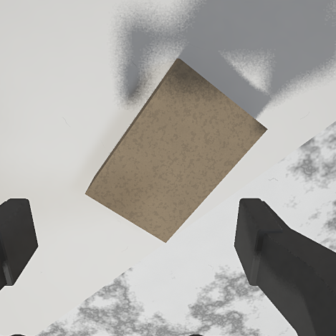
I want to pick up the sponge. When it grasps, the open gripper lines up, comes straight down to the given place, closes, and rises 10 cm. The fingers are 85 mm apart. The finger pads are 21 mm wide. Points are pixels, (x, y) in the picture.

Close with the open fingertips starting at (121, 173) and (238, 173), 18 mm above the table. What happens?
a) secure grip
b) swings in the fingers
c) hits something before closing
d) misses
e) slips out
c
